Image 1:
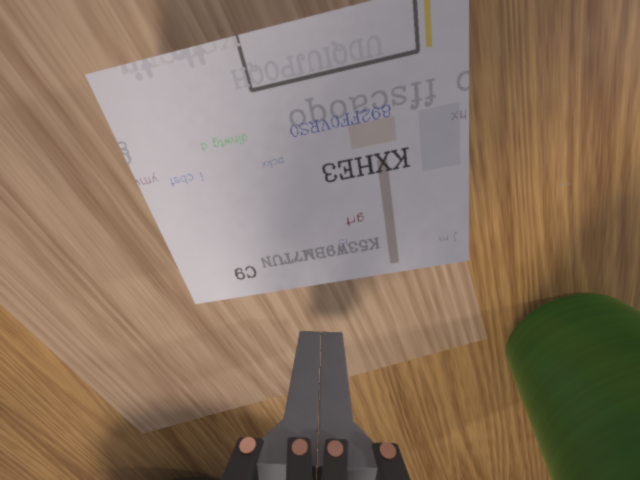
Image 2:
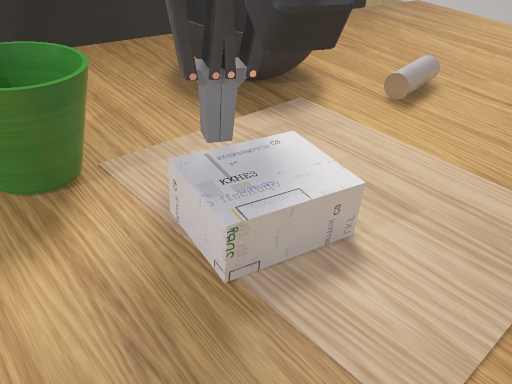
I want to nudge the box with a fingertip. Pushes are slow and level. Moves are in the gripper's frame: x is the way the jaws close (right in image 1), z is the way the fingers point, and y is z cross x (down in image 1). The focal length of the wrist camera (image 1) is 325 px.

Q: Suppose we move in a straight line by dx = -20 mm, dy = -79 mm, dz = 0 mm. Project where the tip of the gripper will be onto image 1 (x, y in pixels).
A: (266, 172)

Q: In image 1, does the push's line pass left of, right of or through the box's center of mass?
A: Left of it

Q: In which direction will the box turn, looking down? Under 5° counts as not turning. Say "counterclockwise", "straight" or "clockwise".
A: clockwise

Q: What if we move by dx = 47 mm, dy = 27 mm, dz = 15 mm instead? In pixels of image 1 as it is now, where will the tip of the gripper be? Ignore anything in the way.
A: (410, 367)
